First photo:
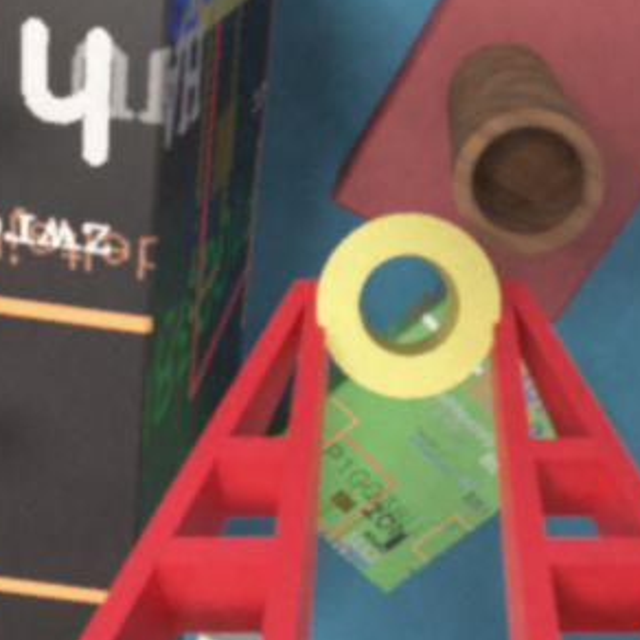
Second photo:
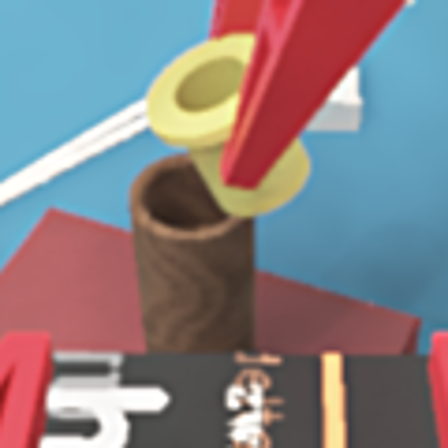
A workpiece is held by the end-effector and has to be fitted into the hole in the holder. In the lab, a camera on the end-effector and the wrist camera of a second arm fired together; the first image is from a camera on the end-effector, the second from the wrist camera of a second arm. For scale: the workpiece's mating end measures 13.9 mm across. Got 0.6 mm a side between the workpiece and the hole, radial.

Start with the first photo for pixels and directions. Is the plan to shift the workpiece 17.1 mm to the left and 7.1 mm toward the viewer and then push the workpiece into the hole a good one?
No. That move goes the wrong way. Tilt the workpiece's rear end 5 degrees to the left and 22 degrees away from the viewer, pivoting on its leading end. Shift the workpiece 17.1 mm to the right and 7.1 mm toward the viewer. Then slide it straight in.
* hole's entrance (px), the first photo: [528, 183]
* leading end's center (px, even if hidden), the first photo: [404, 298]
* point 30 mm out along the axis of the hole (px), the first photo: [555, 270]
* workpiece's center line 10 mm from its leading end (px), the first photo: [406, 302]
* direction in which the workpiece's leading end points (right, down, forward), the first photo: [-0.03, 0.02, 1.00]
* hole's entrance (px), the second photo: [191, 194]
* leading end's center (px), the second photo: [262, 178]
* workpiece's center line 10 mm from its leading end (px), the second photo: [234, 127]
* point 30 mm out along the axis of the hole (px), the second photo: [181, 37]
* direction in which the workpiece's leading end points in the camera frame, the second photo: [0.39, 0.62, 0.68]
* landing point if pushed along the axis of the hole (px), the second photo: [262, 262]
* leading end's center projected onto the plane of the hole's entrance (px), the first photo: [406, 247]
